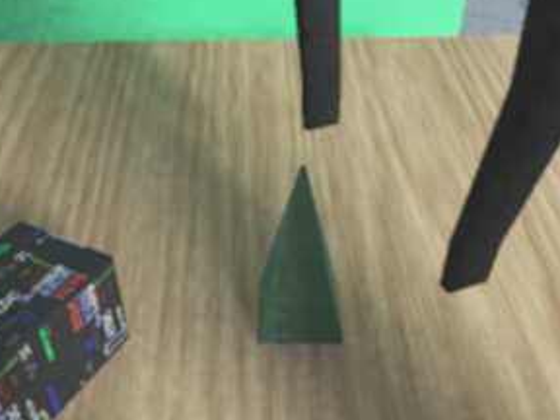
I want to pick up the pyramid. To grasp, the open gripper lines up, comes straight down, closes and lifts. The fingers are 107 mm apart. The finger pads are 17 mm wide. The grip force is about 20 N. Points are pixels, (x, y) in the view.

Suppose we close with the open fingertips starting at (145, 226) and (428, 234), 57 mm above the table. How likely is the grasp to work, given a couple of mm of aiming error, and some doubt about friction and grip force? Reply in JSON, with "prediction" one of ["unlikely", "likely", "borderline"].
{"prediction": "borderline"}
